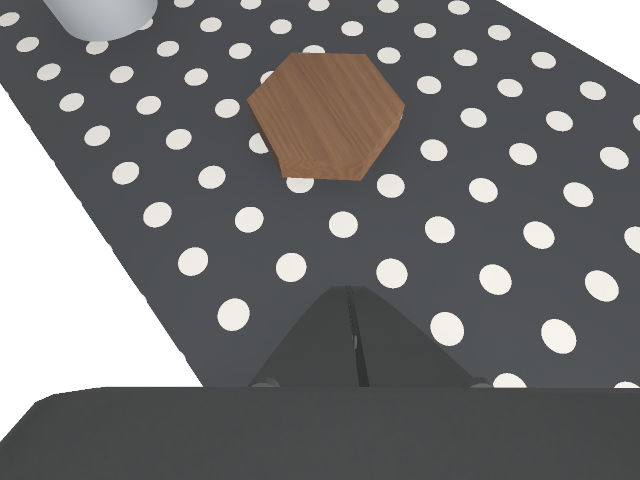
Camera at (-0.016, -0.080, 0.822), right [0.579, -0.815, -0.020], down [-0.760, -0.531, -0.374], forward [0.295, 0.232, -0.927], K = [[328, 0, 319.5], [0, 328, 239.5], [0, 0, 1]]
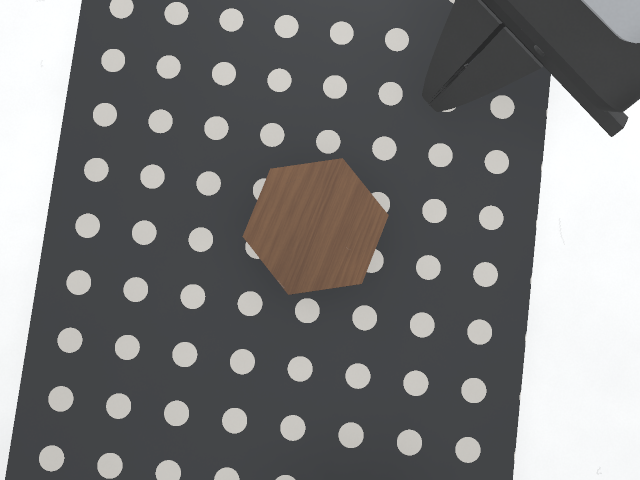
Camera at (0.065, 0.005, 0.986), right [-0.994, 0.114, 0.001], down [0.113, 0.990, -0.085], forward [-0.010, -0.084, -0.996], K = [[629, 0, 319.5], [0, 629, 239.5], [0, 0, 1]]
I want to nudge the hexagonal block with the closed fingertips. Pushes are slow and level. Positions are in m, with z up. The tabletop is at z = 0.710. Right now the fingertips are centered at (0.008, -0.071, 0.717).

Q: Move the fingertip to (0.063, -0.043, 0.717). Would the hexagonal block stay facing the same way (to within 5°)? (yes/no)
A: no

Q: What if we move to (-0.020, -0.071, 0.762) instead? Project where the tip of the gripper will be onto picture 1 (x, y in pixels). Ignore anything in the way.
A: (276, 358)
